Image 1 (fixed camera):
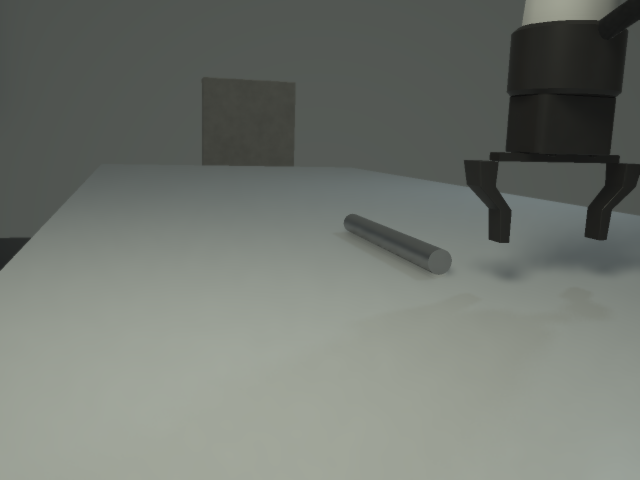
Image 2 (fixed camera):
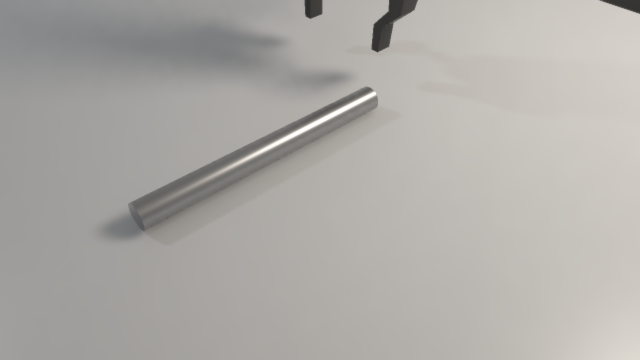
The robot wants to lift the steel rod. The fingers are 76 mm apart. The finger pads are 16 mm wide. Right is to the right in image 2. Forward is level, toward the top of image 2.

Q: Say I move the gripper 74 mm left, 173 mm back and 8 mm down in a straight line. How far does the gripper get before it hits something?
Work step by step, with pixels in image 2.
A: Path of the gripper's tip: (345, 30) to (243, 161)
Height above the table: 32 mm to 24 mm
Nothing is in the way.
Answer: All the way
